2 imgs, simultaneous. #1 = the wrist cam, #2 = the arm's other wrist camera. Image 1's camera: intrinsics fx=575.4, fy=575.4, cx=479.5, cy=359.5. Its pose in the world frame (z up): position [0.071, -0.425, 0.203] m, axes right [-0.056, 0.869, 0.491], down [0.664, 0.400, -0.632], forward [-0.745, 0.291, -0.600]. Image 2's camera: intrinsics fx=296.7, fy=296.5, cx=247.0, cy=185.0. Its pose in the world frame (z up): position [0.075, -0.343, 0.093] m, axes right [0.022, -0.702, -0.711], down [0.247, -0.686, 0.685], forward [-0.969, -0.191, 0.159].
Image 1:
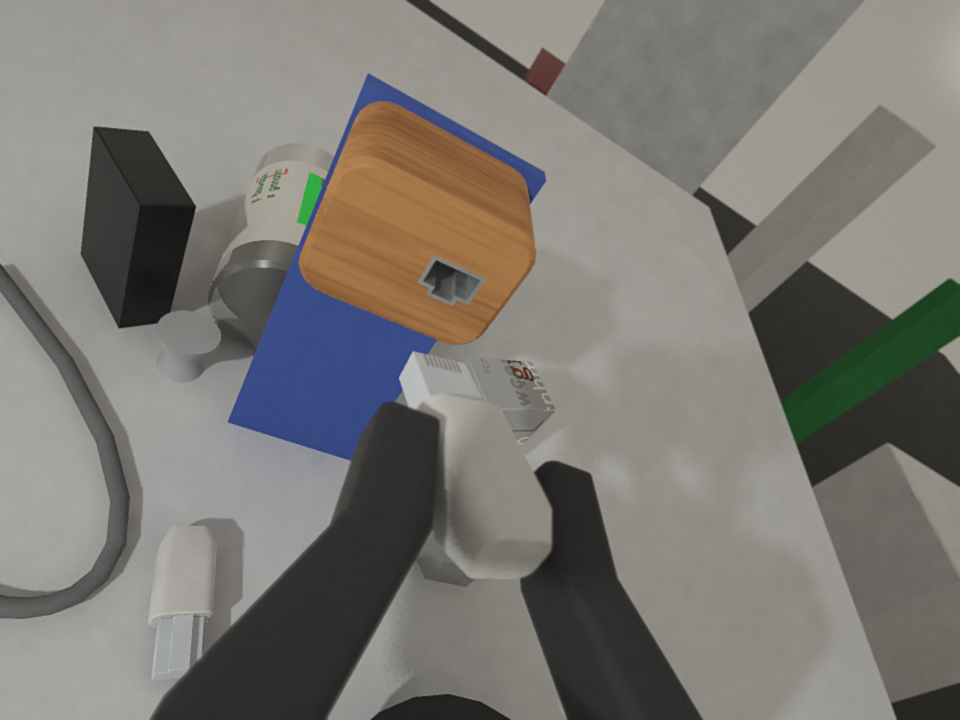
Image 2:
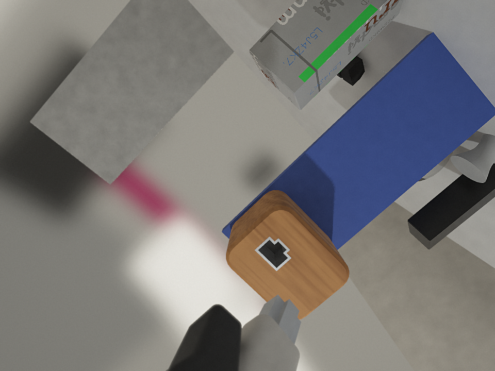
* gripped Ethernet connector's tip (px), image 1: x=432, y=369
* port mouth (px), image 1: x=451, y=280
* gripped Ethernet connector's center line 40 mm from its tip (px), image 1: x=501, y=540
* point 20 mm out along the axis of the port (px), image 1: x=448, y=334
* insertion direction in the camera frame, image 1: [0.00, -0.69, 0.72]
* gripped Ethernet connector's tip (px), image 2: x=282, y=312
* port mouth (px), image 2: x=273, y=253
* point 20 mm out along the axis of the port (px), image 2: x=276, y=276
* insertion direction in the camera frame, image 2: [0.03, -0.20, 0.98]
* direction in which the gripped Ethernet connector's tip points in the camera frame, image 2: [0.34, -0.17, 0.93]
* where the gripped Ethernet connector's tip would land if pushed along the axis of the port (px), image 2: x=275, y=264
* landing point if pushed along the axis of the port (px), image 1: x=440, y=266
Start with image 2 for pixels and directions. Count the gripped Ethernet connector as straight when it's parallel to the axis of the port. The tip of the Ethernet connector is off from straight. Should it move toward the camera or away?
toward
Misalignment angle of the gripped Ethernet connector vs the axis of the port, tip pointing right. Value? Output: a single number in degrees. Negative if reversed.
18
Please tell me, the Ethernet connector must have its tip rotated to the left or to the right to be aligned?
To the left.
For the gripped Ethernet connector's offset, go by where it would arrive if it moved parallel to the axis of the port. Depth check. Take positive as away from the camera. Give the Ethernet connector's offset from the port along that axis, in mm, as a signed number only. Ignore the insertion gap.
+5
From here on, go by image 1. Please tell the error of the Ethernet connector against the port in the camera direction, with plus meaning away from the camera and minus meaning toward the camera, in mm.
-4 mm
